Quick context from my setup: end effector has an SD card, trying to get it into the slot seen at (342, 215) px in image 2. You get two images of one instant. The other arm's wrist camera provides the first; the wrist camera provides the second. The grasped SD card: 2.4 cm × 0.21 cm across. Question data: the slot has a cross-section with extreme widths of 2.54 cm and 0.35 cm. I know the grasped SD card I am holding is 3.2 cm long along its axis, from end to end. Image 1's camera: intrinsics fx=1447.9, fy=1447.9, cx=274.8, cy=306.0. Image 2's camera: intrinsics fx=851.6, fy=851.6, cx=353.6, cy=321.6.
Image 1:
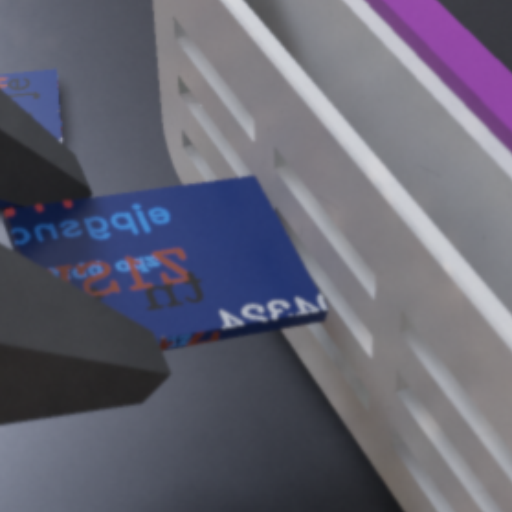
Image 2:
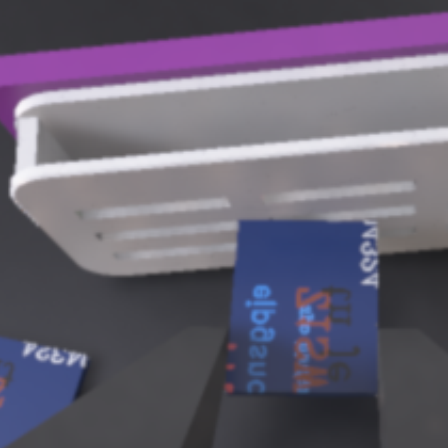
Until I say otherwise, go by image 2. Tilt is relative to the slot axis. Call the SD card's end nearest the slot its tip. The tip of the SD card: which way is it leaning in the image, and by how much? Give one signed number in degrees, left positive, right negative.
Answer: -4°
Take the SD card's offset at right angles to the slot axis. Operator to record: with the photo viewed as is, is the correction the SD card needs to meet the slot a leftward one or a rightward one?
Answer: Rightward
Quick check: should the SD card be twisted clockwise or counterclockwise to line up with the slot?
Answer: counterclockwise
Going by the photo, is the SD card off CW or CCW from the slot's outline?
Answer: It's off 4° CW.
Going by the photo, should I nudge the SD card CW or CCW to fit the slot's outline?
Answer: Nudge it 4° CCW.
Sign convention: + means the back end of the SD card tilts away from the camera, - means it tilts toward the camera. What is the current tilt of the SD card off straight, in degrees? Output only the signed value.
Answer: -8
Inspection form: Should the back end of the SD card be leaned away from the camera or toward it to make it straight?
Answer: The back end should be leaned 8° away from the camera.
